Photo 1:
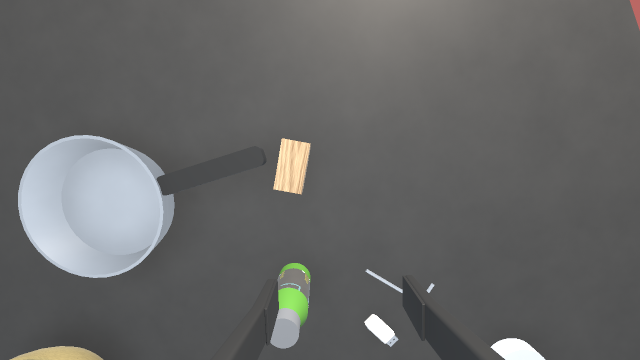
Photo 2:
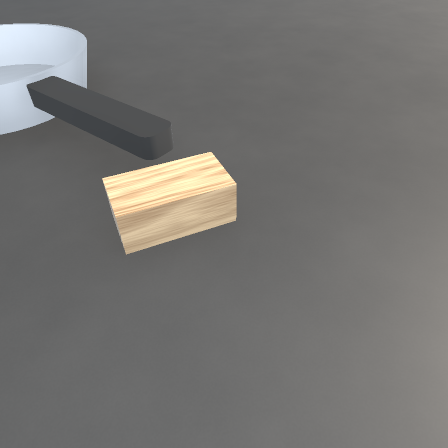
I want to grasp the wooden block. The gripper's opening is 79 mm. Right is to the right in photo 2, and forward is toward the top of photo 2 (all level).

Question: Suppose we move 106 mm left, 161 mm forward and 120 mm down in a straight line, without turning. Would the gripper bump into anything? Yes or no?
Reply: No
